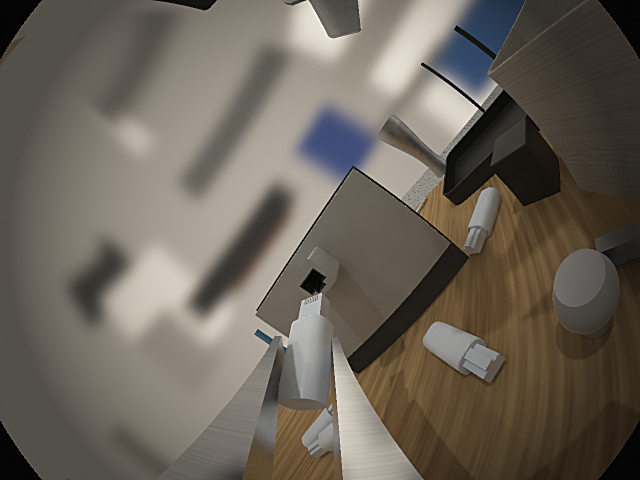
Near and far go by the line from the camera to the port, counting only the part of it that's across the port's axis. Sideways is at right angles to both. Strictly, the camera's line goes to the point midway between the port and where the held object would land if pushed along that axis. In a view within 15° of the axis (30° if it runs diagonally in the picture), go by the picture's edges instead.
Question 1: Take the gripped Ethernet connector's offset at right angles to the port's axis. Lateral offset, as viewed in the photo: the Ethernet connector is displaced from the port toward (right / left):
Right

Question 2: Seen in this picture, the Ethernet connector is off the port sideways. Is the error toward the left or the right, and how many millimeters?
Toward the right, 5.1 mm

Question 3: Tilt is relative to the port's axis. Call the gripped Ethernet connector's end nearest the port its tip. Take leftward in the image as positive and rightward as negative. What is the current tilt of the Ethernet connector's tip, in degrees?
10°

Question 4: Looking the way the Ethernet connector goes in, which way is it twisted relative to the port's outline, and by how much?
Clockwise, 25°

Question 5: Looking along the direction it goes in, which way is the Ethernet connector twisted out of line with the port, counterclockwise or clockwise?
It's twisted 25° clockwise out of line.

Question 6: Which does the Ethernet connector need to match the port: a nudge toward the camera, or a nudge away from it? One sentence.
It needs a nudge toward the camera.

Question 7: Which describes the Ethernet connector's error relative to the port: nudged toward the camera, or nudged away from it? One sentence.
It's nudged away from the camera.

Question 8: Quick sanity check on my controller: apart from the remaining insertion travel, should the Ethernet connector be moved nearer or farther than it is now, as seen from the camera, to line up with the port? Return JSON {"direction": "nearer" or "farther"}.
{"direction": "nearer"}

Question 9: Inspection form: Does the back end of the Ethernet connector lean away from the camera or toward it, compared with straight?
The back end leans 17° away from the camera.

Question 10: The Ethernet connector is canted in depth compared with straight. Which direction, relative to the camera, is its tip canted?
Toward the camera

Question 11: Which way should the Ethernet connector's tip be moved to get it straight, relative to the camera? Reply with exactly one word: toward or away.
away
